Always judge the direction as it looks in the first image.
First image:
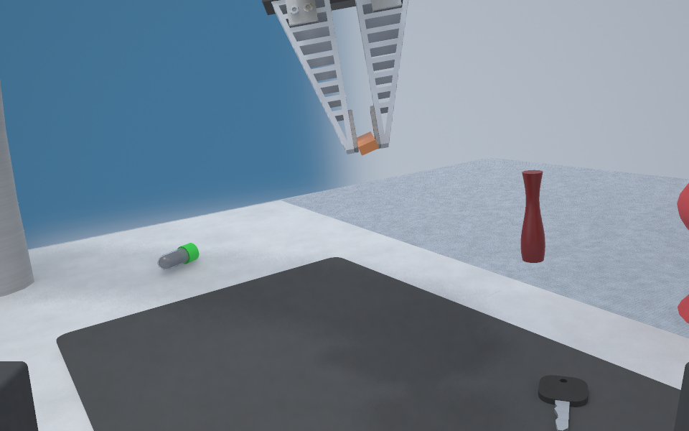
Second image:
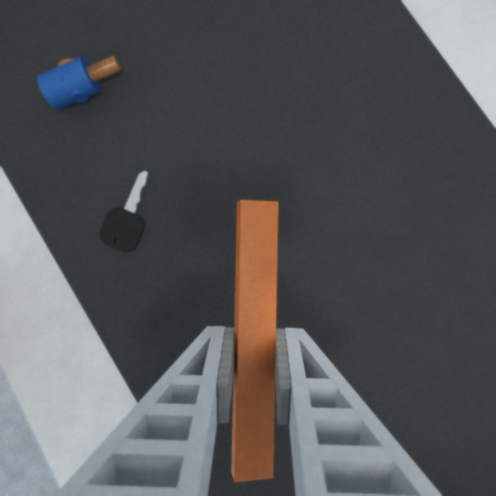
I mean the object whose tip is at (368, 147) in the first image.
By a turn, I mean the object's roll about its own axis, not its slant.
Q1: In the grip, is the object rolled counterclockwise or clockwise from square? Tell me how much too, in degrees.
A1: counterclockwise, 14.1°

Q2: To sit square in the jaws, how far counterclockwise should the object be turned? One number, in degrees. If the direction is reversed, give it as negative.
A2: -14.1
